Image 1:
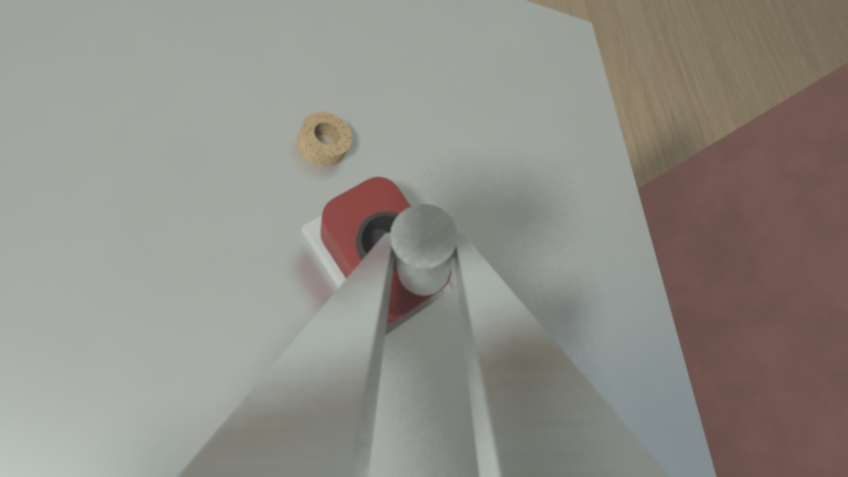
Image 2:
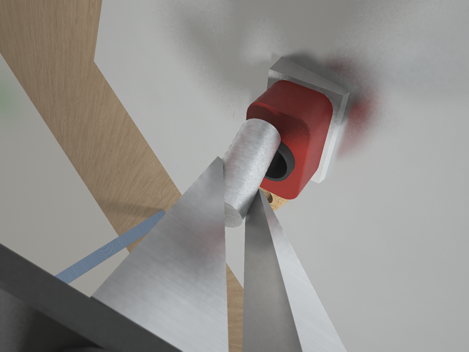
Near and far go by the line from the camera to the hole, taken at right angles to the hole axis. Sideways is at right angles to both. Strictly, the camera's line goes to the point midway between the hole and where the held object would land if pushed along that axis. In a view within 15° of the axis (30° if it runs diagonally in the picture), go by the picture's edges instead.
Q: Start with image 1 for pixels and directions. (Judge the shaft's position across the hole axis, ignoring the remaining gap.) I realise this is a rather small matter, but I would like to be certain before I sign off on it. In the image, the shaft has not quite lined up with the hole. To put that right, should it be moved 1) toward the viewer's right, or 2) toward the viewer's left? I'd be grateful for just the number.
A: 2

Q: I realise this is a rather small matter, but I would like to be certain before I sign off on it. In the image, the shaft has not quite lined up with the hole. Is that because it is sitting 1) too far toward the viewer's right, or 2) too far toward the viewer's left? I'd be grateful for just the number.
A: 1

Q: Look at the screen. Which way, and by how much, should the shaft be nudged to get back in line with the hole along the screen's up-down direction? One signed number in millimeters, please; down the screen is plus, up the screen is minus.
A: -12.8 mm

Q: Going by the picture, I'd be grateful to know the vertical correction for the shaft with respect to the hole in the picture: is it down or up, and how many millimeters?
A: Up, 12.8 mm

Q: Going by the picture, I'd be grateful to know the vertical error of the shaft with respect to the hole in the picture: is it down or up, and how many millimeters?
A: Down, 12.8 mm

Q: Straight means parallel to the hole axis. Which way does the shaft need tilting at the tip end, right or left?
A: Left

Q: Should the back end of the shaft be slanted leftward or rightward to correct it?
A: It should be slanted rightward.
